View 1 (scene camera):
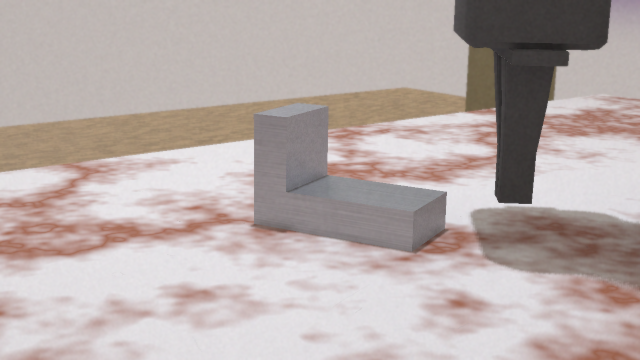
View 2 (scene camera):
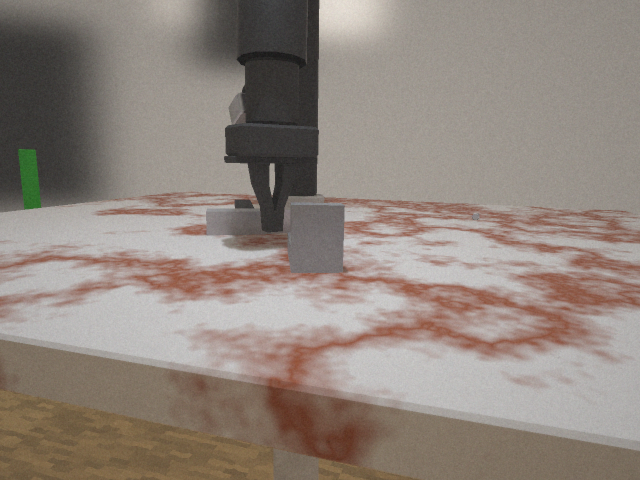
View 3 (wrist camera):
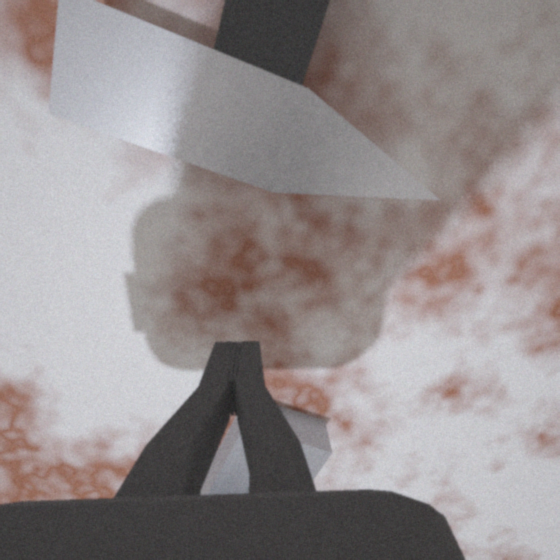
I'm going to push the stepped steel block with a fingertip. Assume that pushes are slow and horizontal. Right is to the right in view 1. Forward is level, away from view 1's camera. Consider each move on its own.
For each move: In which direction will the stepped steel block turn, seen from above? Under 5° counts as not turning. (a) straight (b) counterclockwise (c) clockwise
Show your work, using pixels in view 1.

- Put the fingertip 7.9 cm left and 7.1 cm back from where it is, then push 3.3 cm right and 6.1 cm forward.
Center of mass: (332, 189)
Path: (343, 243) to (414, 202)
Looking along the push, its line passes 4.0 cm right of the center of mass.
Pushing on the right turns it counterclockwise.
Answer: b

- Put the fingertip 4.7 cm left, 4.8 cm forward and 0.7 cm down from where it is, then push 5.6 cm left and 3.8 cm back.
Center of mass: (332, 189)
Path: (399, 185) to (287, 203)
Looking along the push, its line passes 1.5 cm right of the center of mass.
Pushing on the right turns it counterclockwise.
Answer: b

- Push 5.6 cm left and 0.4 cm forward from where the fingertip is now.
Center of mass: (332, 189)
Path: (512, 198) to (388, 194)
The line of the push goes through the center of mass.
That leaves almost no lever to turn it.
Answer: a

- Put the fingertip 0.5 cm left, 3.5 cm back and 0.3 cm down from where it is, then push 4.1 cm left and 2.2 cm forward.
Center of mass: (332, 189)
Path: (518, 227) to (414, 211)
Looking along the push, its line passes 0.1 cm right of the center of mass.
That leaves almost no lever to turn it.
Answer: a
